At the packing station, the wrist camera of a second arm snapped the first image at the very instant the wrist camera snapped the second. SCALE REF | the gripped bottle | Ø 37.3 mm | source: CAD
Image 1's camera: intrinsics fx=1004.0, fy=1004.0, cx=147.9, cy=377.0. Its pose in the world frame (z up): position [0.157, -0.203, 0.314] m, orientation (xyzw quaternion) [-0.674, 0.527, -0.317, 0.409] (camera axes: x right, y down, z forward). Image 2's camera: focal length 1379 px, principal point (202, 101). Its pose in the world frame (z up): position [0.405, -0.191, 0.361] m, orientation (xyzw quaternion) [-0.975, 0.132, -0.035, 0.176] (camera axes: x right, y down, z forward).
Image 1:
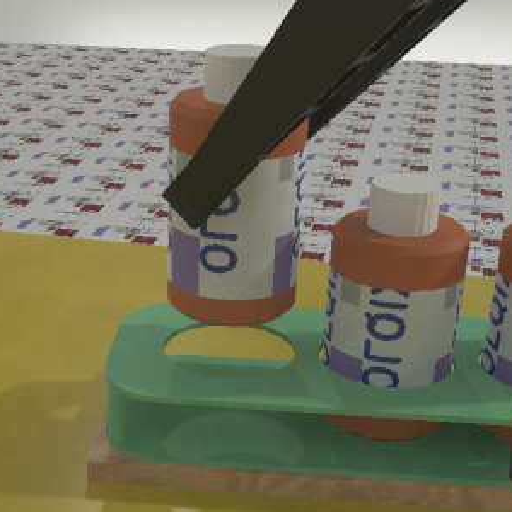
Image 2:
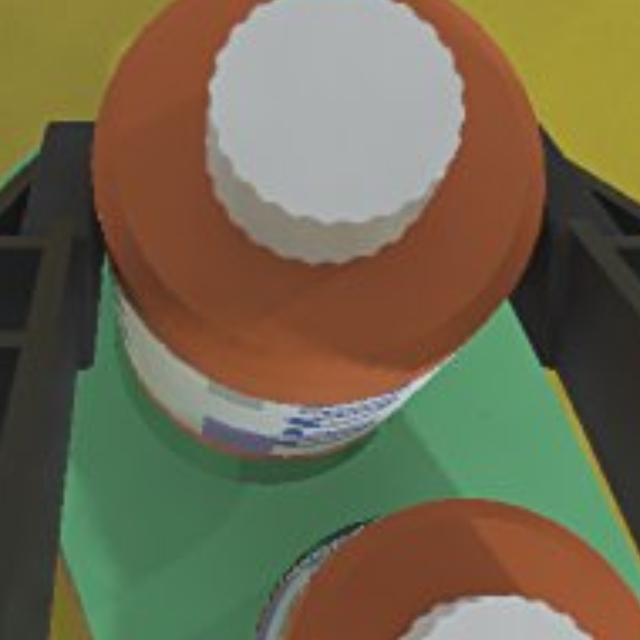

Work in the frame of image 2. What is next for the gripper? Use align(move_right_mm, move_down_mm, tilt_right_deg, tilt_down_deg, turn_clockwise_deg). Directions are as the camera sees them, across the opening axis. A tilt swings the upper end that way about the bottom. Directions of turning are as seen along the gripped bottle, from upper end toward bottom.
align(-0.2, 0.1, 0, 0, 0)
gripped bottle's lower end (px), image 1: (230, 302)
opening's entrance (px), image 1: (229, 347)
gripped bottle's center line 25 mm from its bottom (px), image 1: (234, 221)
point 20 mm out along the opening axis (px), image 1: (231, 285)
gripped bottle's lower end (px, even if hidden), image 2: (274, 305)
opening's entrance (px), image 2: (264, 329)
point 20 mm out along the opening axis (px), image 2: (275, 295)
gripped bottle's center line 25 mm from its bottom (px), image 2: (289, 255)
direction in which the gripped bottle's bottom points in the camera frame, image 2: [-0.01, 0.35, 0.94]
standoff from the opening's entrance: 14.5 mm
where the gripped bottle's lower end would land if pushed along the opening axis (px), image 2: (266, 329)
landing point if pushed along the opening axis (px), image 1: (229, 346)
